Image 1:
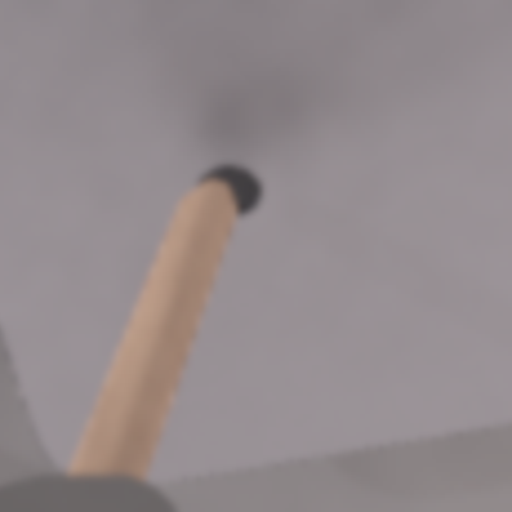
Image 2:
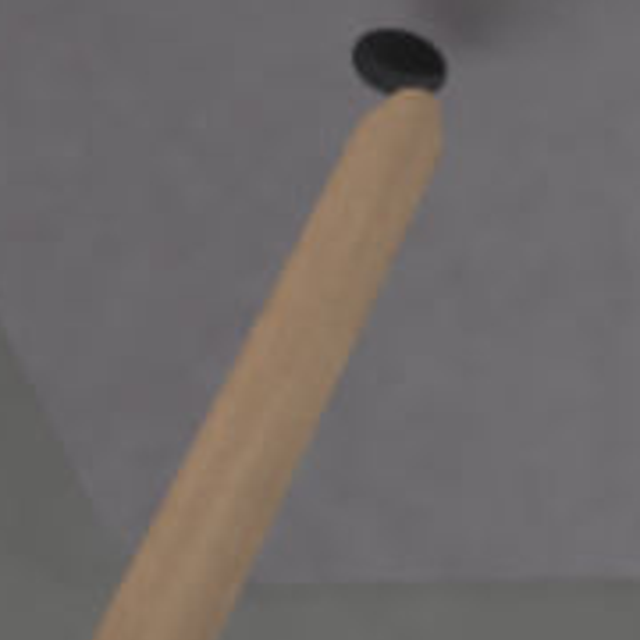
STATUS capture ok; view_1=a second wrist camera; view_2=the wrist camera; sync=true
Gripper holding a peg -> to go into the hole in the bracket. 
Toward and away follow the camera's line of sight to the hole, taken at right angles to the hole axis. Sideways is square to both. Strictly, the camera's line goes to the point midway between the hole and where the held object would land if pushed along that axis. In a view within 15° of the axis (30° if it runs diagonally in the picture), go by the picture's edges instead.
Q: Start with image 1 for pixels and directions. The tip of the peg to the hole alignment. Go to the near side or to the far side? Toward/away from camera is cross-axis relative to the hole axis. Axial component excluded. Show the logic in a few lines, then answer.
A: Image 1: tip at (214, 193), hole at (229, 191)
Image 2: tip at (416, 106), hole at (399, 64)
Let g be the gap along the axis, d the offset away from image 1's camera, and s the offset to the right in image 1
s ≈ -1.1 mm
In image 1 it looks 0.5 mm out along the axis: 0.57 g + 0.82 d + 0.01 s = 0.5
In image 2 it looks 1.7 mm across the axis (right is positive): -1.0 d + 0.1 s = 1.7
Solving: g = 3.5 mm, d = -1.8 mm
Final answer: Far side
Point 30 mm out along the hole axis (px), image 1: (135, 453)
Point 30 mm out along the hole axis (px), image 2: (159, 529)
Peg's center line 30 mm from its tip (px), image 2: (176, 597)
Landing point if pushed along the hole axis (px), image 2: (438, 62)
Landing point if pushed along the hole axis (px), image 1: (223, 169)
